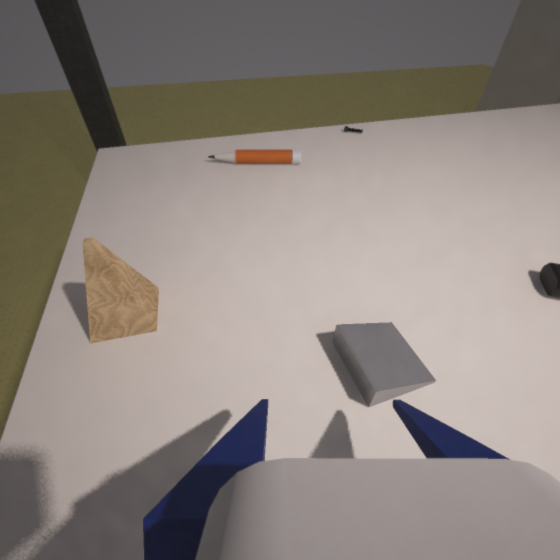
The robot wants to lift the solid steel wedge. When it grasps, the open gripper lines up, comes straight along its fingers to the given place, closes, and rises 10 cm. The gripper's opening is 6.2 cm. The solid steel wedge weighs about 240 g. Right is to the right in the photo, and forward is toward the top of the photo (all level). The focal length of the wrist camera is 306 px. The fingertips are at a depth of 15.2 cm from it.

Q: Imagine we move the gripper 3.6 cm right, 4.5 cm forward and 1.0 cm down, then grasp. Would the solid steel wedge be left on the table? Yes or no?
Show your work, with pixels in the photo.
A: Open fingertips: [328, 338] and [427, 338]
Their height above the table: 2.6 cm
Way in: clear.
Between the pads: nothing. They close 0.5 cm to the side of it.
Answer: Yes

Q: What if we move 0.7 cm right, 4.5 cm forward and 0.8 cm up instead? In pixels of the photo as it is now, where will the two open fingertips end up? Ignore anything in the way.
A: [282, 320] and [388, 320]

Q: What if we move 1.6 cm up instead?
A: [267, 387] and [401, 388]
